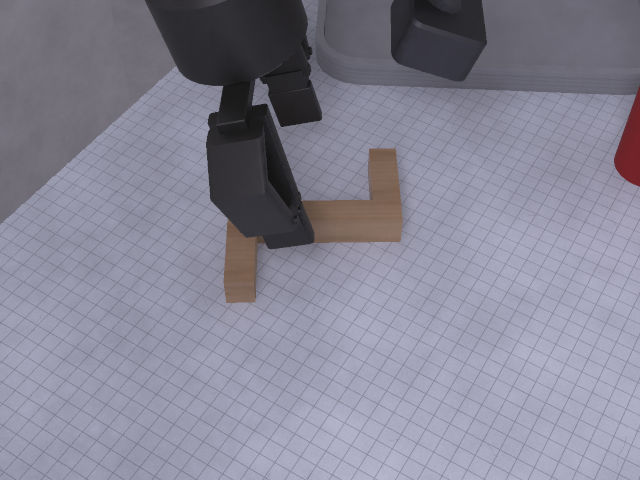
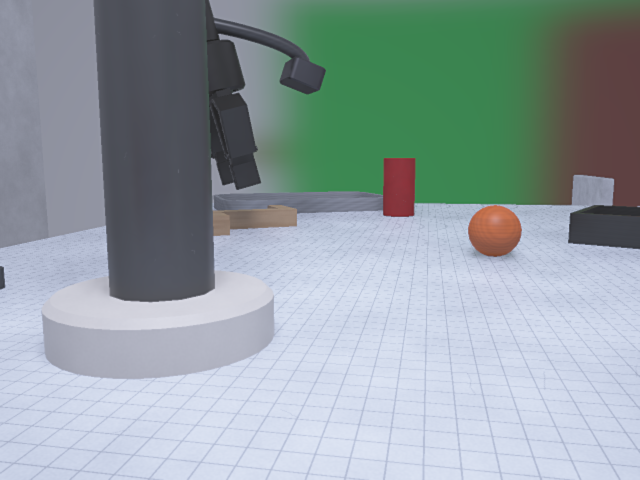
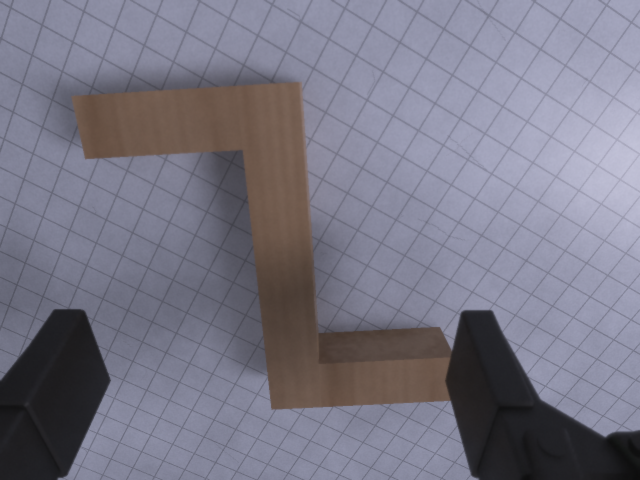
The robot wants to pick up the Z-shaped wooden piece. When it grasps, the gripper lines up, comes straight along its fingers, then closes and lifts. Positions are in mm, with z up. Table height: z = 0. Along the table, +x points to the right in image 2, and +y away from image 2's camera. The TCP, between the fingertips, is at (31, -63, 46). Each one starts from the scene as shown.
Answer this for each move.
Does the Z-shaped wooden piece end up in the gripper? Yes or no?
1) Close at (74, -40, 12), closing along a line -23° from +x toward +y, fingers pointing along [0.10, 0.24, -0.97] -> Yes
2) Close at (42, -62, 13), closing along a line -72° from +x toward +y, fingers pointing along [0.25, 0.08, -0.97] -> Yes
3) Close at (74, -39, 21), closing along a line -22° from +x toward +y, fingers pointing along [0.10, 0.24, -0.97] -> No
